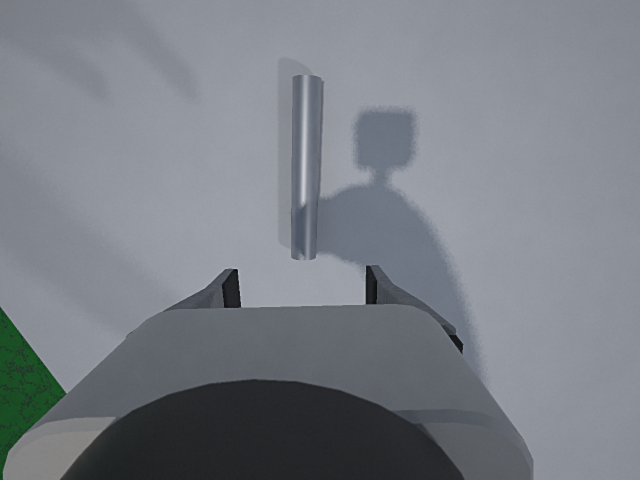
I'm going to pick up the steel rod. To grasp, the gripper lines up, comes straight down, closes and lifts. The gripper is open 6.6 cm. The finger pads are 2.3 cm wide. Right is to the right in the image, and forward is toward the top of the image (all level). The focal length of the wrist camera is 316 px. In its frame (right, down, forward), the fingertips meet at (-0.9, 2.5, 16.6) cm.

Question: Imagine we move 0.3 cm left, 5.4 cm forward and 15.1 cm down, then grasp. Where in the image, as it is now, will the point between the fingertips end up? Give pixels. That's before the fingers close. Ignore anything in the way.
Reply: (306, 171)

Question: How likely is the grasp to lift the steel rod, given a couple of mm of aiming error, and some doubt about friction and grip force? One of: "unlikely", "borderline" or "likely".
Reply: borderline

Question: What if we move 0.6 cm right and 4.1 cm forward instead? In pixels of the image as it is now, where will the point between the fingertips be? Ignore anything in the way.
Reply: (313, 210)

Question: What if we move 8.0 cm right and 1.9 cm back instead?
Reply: (450, 320)

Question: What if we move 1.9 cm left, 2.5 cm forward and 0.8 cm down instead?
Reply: (267, 237)

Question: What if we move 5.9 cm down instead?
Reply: (306, 254)
